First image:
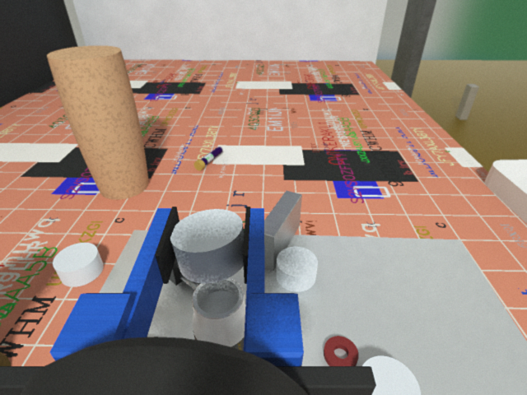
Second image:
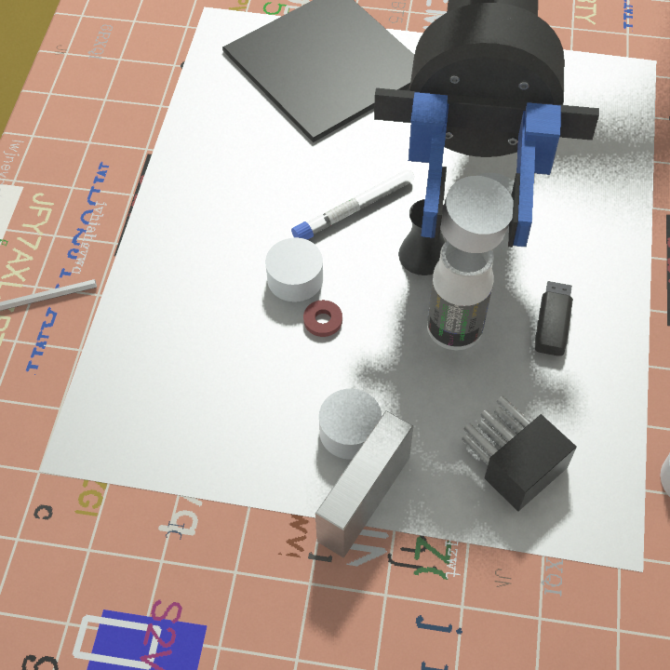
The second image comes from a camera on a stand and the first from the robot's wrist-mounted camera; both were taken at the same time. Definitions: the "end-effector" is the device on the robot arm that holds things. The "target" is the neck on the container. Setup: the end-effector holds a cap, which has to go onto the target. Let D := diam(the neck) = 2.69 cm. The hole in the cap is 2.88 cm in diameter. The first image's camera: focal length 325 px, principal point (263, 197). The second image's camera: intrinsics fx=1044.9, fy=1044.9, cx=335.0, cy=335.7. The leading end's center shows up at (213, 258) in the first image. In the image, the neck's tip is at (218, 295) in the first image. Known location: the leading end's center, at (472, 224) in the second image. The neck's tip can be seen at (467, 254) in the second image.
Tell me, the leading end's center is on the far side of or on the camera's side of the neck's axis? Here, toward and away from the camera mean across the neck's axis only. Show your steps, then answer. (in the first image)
The first image: leading end at (213, 258), neck at (218, 295)
The second image: leading end at (472, 224), neck at (467, 254)
Let g be the gap along the axis, d the offset away from the first image's camera, and s the offset to the right in the first image
s ≈ 0.2 mm
In the first image it looks 17.1 mm out along the axis: 0.62 g + 0.78 d = 17.1
In the second image it looks 14.7 mm out along the axis: 0.6 g - 0.77 d - 0.22 s = 14.7
Solving: g = 26.1 mm, d = 1.2 mm
=> far side
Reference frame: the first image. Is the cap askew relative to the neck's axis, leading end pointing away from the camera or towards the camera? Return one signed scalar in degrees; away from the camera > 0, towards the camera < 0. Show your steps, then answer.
If it were straight, the cap would be seen about 45° from end-on
It's seen about 51° from end-on
Its upper end leans 51 - 45 = 6° away from the camera, so its leading end points towards the camera
=> -6
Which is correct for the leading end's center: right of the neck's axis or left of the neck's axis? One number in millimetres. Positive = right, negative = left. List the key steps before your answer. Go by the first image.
Leading end at (213, 258), neck at (218, 295)
Gap along the axis ≈ 26.1 mm
Pushed straight on, it lands at (218, 294)
Its miss has a component of 0.5 px right
Scale that way ≈ 1.95 px/mm
Offset = 0.5 / 1.95 = 0.3 mm
=> 0.3
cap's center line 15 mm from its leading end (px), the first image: (207, 233)
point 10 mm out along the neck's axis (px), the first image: (216, 283)
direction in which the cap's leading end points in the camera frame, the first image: [0.10, 0.86, 0.50]
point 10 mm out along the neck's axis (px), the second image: (469, 242)
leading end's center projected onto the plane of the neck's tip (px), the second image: (467, 256)
